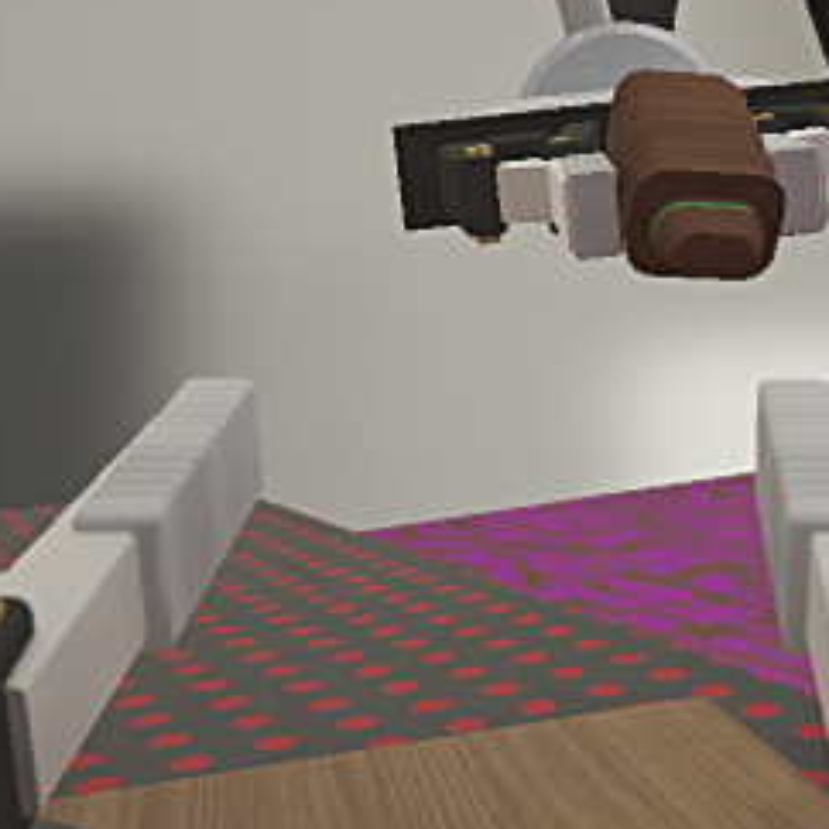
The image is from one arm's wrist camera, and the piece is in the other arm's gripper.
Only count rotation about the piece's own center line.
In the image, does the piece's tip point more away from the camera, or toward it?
Toward
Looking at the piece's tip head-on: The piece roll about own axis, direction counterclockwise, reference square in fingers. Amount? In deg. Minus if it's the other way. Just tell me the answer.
-11
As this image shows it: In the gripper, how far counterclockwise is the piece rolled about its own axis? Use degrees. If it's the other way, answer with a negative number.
-11
